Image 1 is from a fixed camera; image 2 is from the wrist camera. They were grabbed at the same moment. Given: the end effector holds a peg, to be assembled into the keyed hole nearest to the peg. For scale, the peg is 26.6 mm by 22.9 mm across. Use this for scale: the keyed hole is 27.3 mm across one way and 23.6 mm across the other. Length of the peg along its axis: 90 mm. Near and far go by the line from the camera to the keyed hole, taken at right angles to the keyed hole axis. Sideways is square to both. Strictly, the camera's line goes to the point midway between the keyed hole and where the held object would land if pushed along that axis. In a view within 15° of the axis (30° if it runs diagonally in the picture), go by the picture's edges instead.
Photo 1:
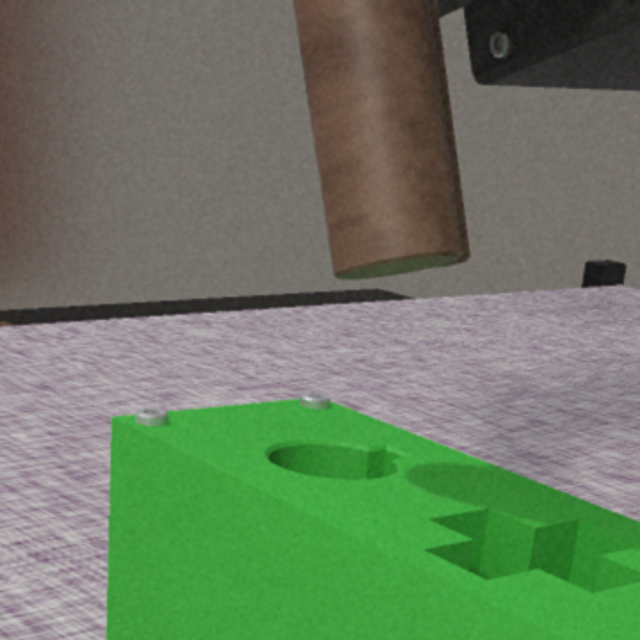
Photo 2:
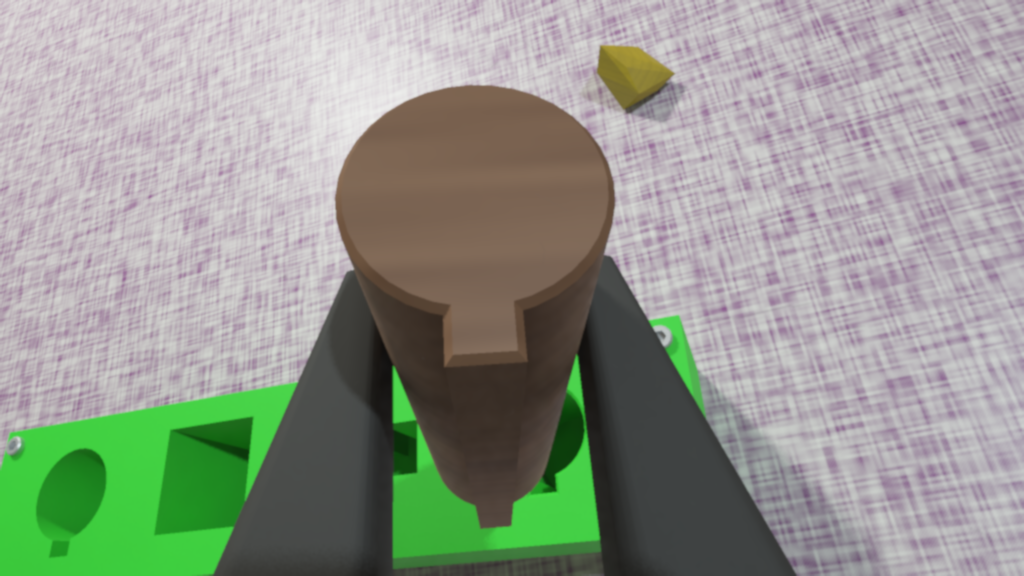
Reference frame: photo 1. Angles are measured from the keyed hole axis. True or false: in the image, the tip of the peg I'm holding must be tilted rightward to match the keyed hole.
False
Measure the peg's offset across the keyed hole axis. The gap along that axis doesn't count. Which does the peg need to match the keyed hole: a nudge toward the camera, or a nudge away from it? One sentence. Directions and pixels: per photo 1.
It needs a nudge toward the camera.
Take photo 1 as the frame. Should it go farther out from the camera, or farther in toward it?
Farther in toward the camera, 6.7 mm.
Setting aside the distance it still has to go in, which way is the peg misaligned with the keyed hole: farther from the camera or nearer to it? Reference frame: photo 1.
Farther
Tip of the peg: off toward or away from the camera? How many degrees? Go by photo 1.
Toward, 14°
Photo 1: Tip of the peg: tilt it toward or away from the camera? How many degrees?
Away, 14°
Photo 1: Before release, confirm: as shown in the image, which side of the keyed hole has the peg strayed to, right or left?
Right
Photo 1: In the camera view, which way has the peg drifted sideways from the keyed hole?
To the right
